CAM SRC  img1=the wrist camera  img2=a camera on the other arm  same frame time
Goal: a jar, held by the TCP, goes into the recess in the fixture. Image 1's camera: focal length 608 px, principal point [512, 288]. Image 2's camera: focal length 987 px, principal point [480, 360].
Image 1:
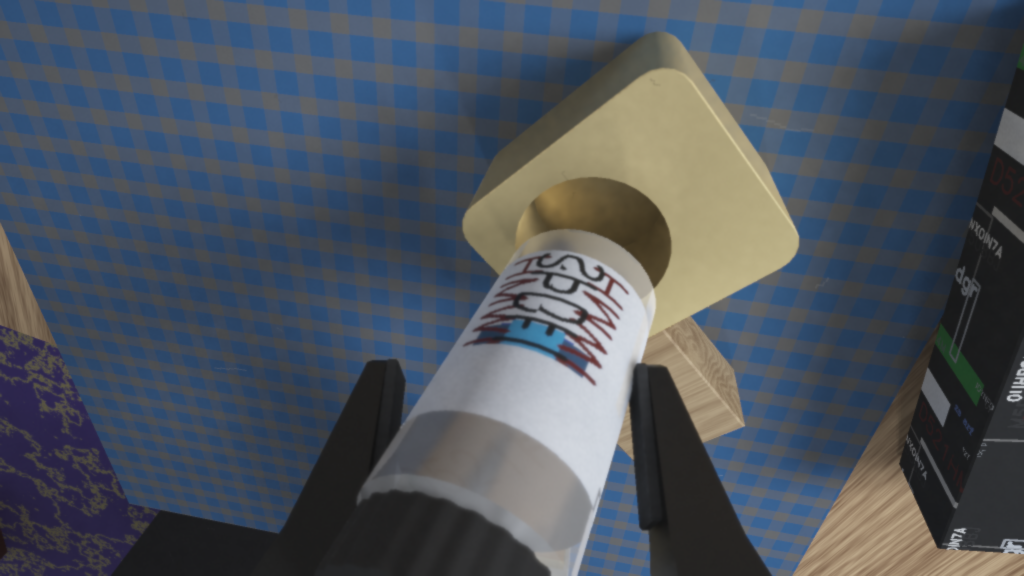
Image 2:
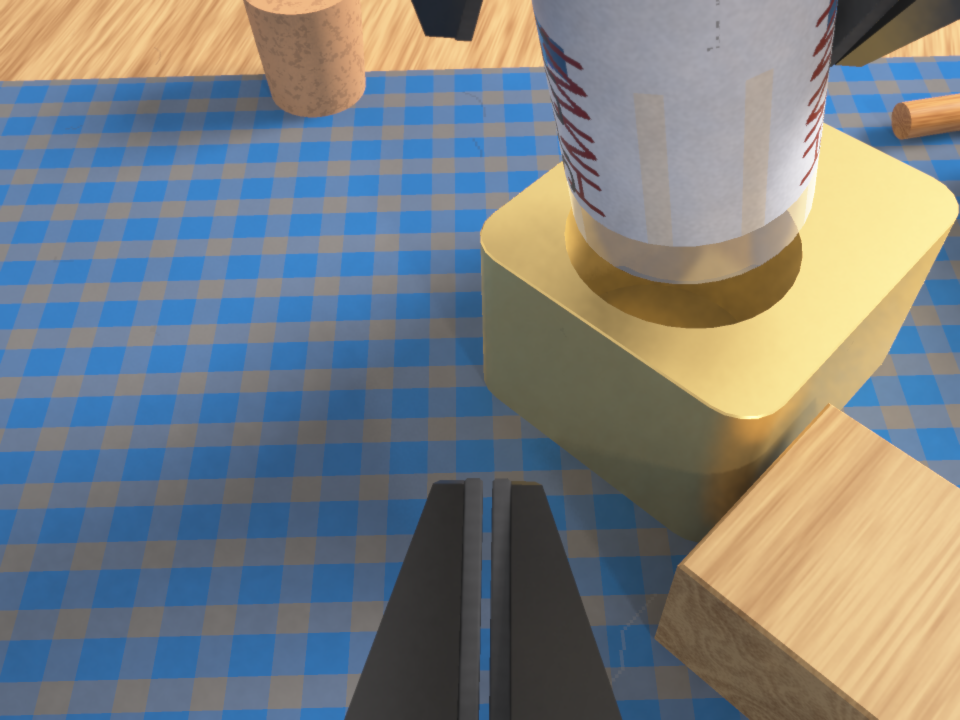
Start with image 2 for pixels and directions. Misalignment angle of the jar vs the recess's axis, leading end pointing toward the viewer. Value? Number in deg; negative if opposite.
-8
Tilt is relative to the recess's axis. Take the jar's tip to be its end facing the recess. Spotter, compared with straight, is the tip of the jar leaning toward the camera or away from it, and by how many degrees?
Away from the camera, 8°
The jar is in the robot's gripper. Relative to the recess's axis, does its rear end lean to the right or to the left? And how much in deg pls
Left, 9°
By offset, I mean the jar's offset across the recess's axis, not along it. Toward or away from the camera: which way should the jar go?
Away from the camera
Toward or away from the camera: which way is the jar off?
Toward the camera
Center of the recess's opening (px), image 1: [591, 249]
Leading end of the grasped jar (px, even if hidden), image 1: [580, 290]
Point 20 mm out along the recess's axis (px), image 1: [586, 291]
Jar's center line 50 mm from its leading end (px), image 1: [508, 444]
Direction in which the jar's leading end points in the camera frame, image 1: [0.35, -0.58, 0.74]
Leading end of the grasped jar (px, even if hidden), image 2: [690, 195]
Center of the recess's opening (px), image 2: [682, 237]
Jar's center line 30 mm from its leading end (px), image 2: [684, 49]
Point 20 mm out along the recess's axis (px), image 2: [700, 148]
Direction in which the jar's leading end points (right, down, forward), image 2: [0.20, 0.52, 0.83]
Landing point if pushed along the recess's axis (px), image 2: [677, 255]
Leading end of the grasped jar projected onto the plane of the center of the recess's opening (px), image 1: [584, 262]
